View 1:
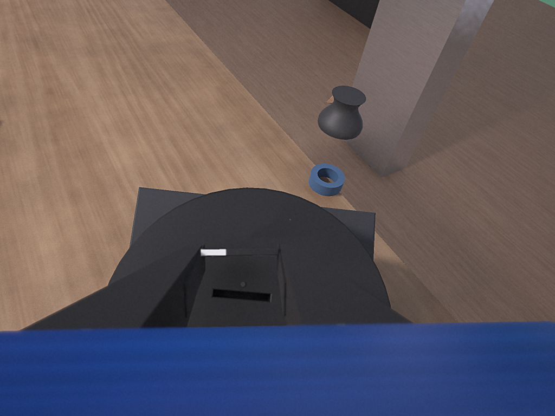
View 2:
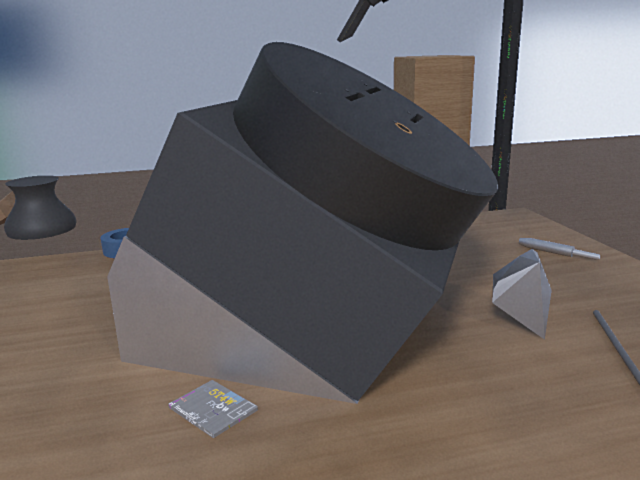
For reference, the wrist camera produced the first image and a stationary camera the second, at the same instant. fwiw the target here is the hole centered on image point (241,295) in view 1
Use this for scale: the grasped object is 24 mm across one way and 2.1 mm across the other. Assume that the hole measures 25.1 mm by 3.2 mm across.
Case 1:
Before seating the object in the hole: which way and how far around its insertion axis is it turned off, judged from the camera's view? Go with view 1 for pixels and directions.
counterclockwise 6°
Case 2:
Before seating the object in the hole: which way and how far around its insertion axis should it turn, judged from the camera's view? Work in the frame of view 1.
clockwise 6°
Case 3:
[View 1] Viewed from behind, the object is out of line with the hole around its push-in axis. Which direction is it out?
Counterclockwise
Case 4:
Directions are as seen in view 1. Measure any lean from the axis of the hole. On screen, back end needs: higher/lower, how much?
Higher, 2°
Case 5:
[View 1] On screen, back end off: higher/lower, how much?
Lower, 2°
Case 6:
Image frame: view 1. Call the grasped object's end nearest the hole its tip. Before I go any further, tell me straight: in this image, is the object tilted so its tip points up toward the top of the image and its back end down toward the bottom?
Yes
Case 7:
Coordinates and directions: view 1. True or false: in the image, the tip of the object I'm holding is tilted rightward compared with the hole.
True
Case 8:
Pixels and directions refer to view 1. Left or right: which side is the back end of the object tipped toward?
Left
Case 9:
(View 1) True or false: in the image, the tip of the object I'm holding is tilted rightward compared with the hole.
True
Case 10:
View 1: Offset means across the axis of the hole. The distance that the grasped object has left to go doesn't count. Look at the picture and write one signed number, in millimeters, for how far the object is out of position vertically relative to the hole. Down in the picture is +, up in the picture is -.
-17.2 mm
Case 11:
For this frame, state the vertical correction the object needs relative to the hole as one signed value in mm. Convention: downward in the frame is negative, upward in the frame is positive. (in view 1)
-17.2 mm
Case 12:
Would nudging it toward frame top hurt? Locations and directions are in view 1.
Yes
